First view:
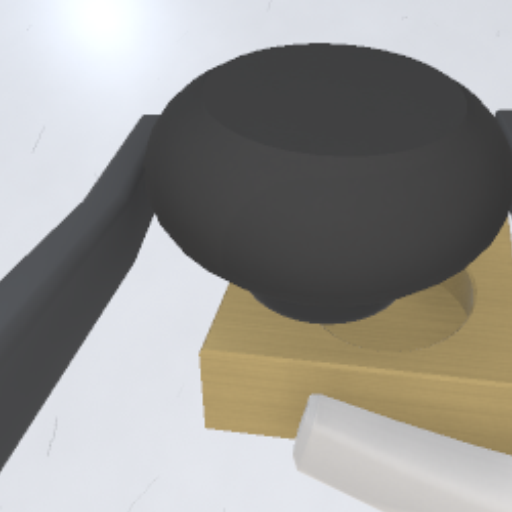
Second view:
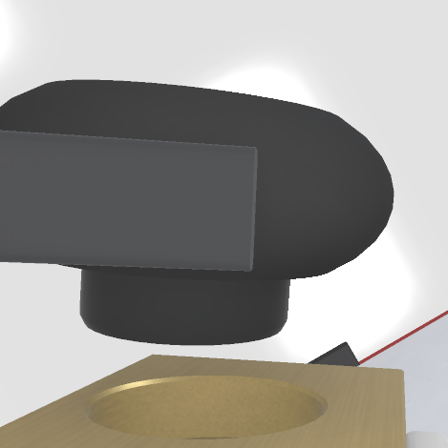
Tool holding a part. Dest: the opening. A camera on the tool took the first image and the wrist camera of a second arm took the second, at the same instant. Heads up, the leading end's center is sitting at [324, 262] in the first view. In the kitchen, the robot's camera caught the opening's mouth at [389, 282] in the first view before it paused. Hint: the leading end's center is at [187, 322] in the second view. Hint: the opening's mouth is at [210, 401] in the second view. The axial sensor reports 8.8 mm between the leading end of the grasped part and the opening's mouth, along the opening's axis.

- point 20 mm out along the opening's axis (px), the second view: [216, 250]

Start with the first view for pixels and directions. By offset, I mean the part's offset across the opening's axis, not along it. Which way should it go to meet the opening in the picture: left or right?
Right

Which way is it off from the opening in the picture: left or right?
Left
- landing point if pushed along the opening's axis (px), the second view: [184, 380]

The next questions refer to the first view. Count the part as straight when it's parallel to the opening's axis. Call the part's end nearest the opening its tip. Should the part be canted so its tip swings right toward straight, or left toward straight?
Right

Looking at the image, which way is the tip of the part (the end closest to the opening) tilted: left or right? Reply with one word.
left
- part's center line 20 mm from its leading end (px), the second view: [195, 187]
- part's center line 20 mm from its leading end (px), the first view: [331, 156]

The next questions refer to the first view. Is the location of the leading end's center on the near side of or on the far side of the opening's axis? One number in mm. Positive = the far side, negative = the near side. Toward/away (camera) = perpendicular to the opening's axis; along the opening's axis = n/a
-5.6
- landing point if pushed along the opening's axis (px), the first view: [325, 305]
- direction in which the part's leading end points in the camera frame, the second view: [-0.08, 0.99, 0.09]

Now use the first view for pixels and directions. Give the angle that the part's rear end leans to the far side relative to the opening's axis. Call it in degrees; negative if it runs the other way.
2
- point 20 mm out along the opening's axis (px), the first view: [390, 185]

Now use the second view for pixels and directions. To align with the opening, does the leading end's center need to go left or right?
right

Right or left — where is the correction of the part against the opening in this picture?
Right
